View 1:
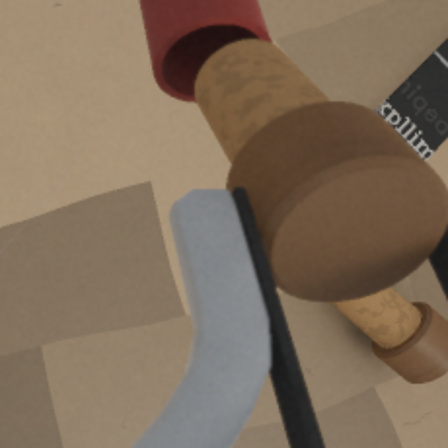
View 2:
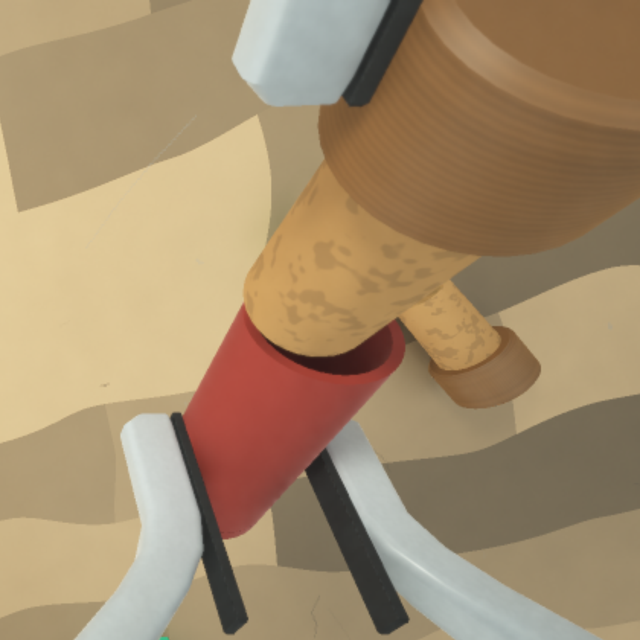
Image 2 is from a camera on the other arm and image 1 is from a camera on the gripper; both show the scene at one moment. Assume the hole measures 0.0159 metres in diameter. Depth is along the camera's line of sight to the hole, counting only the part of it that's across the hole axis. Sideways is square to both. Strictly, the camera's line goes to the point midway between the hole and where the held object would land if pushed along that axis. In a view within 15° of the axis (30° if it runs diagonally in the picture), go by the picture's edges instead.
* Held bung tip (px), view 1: [241, 82]
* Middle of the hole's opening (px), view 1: [212, 62]
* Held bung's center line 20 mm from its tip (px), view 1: [292, 151]
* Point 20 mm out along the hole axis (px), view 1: [237, 156]
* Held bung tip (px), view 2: [309, 298]
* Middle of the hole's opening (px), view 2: [321, 325]
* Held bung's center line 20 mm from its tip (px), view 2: [419, 185]
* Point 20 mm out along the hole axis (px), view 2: [421, 182]
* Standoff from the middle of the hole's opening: 4.7 mm
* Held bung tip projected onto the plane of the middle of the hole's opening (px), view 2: [291, 326]
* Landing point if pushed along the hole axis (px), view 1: [235, 62]
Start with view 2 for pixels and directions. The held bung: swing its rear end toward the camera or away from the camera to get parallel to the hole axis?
Away
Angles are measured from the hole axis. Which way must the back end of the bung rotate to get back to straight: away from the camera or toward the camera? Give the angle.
Away from the camera, 15°
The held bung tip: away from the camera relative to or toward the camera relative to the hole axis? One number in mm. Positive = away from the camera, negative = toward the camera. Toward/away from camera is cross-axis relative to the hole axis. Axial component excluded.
-2.5
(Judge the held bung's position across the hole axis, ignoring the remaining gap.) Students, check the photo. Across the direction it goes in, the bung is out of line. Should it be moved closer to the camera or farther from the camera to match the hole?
Farther
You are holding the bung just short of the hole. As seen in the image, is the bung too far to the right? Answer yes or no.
No
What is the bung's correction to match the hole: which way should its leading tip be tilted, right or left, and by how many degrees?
Right, 7 degrees
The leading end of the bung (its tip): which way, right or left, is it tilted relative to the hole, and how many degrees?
Left, 7°
